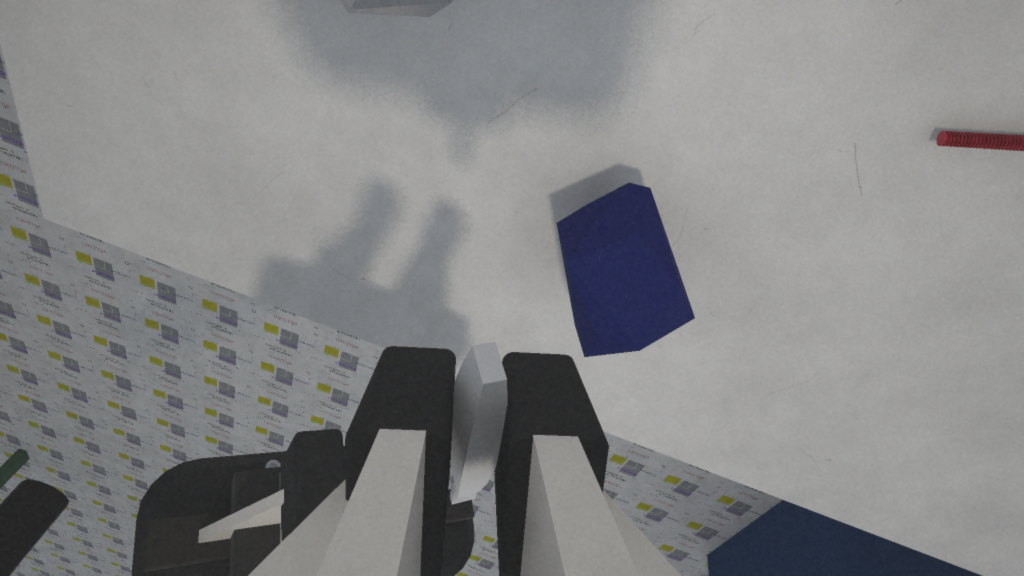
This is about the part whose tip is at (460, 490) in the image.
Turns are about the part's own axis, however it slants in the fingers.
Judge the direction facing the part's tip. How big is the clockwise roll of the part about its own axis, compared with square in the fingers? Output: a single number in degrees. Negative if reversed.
16
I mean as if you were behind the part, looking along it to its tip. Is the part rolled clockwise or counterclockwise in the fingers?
counterclockwise
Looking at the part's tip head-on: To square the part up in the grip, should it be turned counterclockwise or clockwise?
counterclockwise
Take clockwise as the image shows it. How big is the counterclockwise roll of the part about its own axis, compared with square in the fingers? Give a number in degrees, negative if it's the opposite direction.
16
